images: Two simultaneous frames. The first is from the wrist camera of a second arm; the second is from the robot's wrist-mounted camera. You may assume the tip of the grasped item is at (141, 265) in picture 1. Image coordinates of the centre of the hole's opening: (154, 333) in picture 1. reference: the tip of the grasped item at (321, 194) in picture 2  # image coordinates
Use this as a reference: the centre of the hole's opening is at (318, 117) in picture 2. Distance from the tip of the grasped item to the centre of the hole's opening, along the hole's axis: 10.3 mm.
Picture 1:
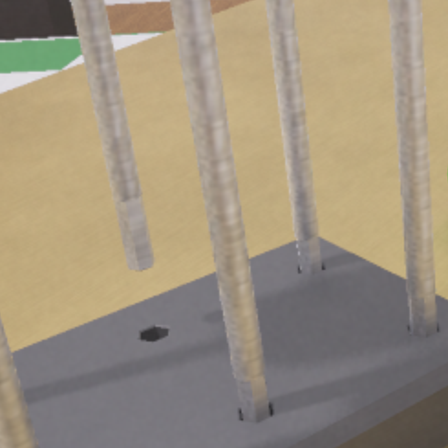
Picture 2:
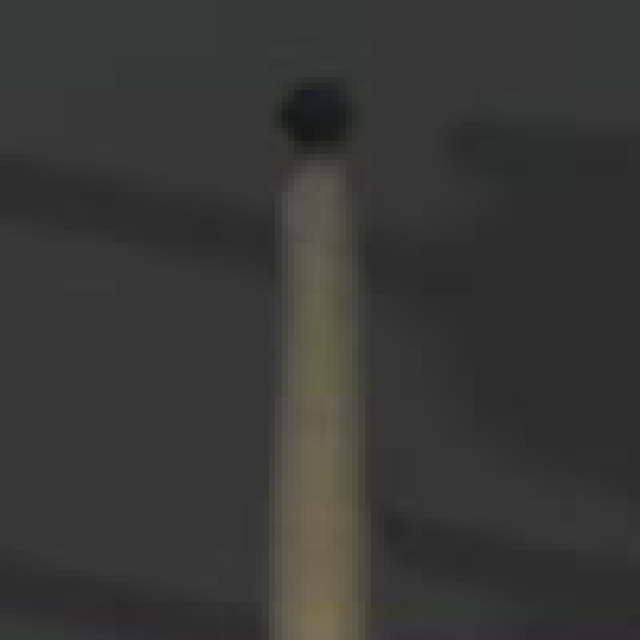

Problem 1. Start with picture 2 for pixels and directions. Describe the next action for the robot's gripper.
Turn the grasped item 5° anticlockwise, as seen from its tail end. Then guide it straight in.
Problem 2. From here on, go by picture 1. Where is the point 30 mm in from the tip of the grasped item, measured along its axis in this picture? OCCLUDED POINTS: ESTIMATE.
(95, 39)
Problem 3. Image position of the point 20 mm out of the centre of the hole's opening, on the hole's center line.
(126, 199)
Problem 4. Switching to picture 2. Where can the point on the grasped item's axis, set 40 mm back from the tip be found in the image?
(318, 612)
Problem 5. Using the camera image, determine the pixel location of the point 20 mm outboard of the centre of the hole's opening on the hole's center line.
(313, 278)
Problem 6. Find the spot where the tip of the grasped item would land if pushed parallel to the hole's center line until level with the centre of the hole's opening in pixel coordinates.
(323, 116)
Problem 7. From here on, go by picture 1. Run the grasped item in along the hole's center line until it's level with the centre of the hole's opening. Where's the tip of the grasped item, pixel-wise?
(155, 332)
